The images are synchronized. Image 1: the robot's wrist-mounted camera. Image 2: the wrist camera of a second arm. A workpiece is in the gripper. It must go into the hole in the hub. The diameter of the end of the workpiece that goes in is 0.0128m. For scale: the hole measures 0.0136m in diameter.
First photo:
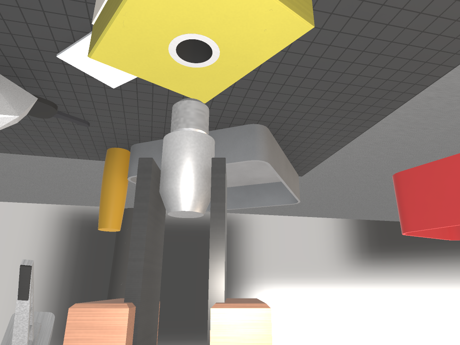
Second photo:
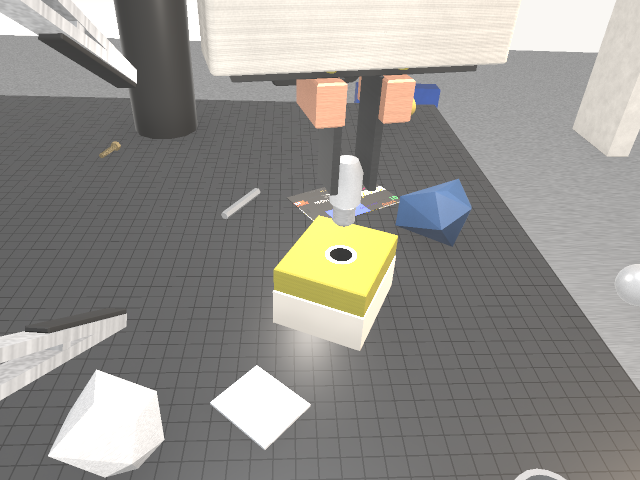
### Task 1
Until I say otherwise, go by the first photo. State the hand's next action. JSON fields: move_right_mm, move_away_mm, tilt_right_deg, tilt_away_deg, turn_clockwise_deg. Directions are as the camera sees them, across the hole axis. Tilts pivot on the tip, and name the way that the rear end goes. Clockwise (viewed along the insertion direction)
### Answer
{"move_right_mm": 0.2, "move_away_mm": -0.1, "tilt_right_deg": 0, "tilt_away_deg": 0, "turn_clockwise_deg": 0}
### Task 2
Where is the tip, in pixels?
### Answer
[191, 104]
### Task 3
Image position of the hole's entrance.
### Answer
[194, 51]
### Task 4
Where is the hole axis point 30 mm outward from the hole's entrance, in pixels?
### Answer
[190, 123]
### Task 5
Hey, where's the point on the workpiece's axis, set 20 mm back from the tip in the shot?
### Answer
[188, 158]
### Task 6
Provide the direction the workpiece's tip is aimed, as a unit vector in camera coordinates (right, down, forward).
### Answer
[0.00, -0.94, 0.34]
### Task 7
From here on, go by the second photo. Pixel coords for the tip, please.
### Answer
[343, 222]
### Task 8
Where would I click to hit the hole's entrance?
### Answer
[341, 254]
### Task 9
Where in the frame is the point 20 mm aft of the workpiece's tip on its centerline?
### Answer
[345, 191]
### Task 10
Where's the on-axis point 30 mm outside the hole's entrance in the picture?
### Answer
[344, 211]
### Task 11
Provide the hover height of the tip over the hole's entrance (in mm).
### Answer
22.5
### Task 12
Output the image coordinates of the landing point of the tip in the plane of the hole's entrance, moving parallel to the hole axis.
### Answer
[340, 254]
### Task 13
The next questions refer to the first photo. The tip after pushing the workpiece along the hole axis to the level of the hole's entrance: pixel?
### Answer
[193, 51]
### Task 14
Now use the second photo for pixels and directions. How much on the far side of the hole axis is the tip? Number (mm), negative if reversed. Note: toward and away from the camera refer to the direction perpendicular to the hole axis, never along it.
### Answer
-0.2
